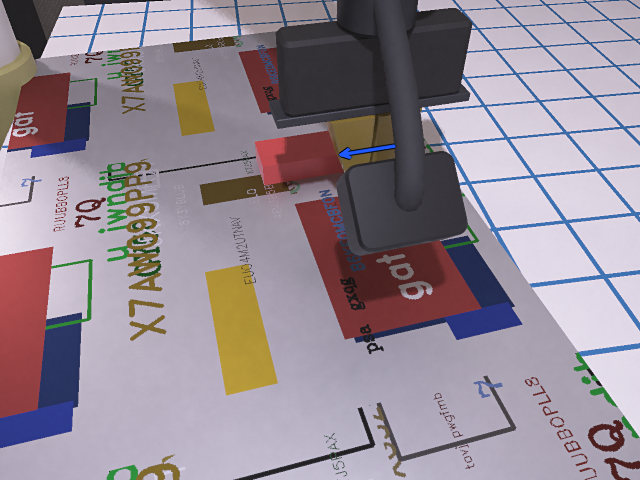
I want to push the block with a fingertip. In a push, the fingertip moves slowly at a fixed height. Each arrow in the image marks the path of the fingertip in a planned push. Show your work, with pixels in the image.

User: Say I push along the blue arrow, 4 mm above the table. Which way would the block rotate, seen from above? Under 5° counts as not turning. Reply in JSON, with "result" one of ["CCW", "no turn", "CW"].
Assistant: Center of mass: (310, 155)
Path: (393, 146) to (341, 154)
The line of the push goes through the center of mass.
That leaves almost no lever to turn it.
Answer: {"result": "no turn"}
